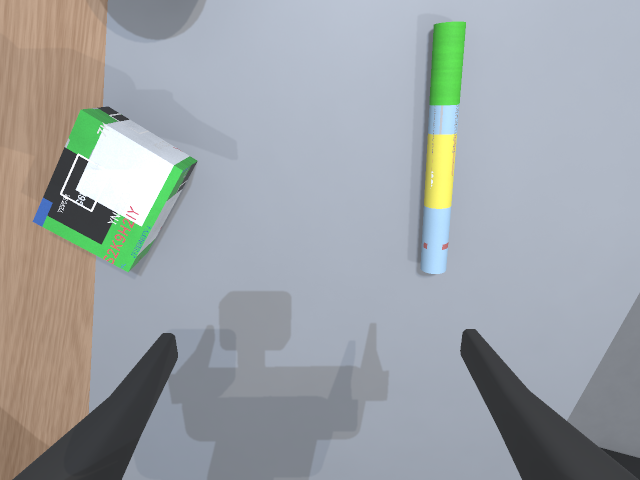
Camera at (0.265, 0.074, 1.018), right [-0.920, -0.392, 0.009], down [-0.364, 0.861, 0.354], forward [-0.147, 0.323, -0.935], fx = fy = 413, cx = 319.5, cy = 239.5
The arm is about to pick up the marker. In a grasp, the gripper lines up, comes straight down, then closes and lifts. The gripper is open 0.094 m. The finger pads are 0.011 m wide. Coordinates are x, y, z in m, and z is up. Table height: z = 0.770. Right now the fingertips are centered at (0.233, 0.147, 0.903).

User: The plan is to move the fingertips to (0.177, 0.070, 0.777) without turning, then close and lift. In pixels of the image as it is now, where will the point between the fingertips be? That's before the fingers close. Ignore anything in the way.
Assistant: (459, 142)

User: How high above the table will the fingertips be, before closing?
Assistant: 0.007 m

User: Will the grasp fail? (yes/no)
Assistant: no
